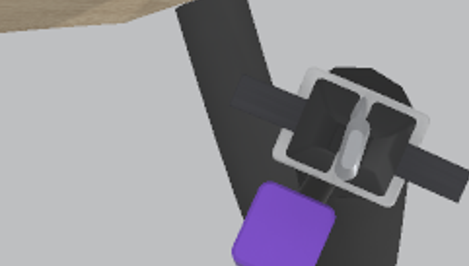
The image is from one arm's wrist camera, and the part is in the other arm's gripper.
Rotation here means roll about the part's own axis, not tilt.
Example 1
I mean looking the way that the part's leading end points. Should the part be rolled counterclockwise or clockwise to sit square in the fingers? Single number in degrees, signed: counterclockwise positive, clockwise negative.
6
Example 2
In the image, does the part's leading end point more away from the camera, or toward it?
toward
